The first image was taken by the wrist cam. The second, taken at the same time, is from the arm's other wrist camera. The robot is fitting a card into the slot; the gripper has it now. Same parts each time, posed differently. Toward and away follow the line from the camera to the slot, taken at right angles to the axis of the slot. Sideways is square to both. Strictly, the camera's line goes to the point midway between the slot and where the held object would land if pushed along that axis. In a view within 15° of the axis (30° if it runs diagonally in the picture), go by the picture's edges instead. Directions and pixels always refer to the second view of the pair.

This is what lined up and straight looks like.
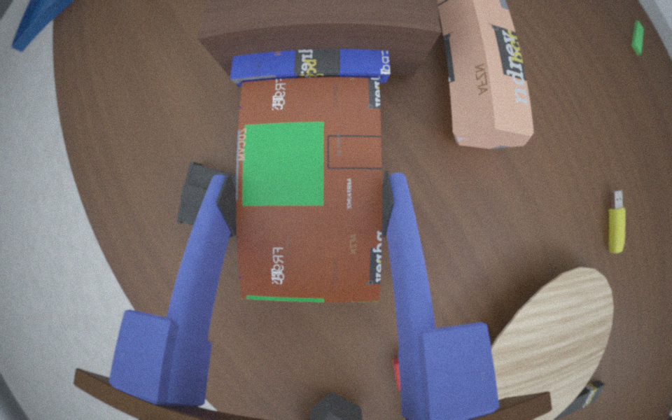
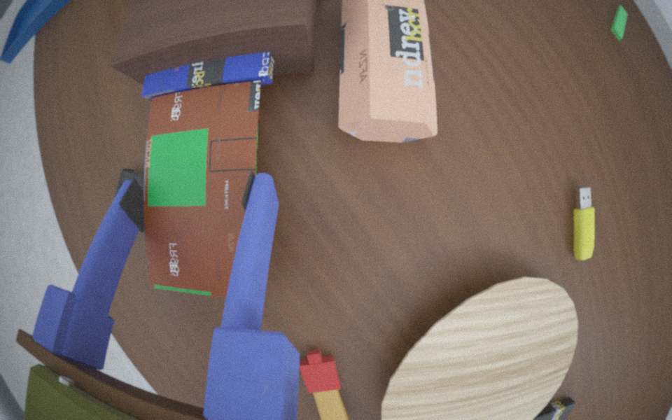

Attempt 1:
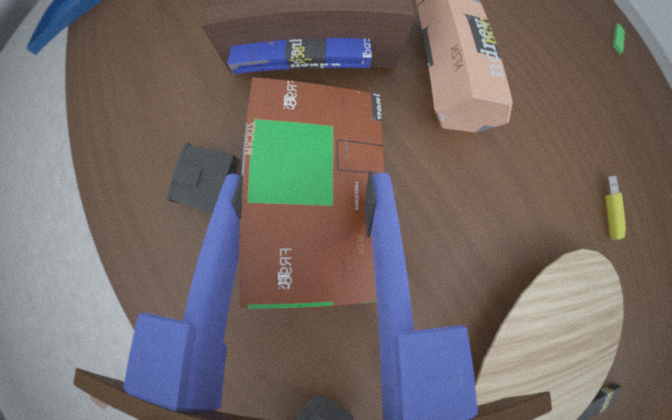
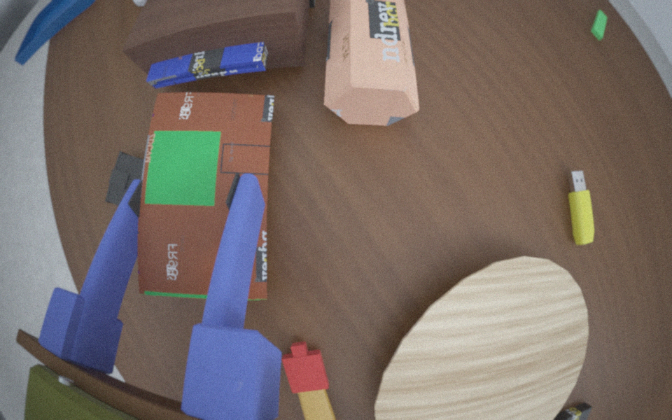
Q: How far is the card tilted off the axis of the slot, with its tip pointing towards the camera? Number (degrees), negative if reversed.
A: 0

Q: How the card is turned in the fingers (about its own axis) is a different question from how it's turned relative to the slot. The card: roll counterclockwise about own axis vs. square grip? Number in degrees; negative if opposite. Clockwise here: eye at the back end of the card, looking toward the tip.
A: -17

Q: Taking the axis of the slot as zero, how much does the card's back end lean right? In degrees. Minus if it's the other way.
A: 0
